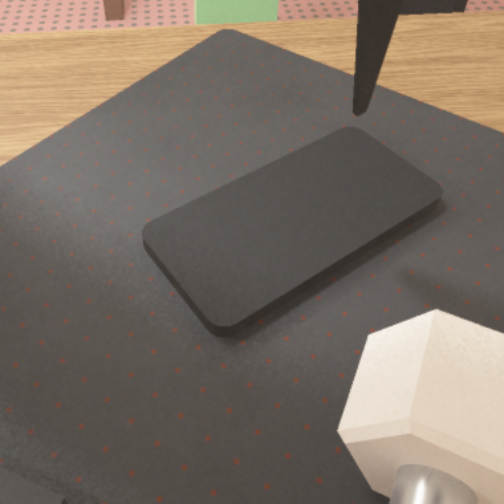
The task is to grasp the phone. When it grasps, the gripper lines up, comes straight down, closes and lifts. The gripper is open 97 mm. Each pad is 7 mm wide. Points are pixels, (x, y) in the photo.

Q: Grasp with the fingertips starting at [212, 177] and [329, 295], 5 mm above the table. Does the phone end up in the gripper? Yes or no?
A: Yes
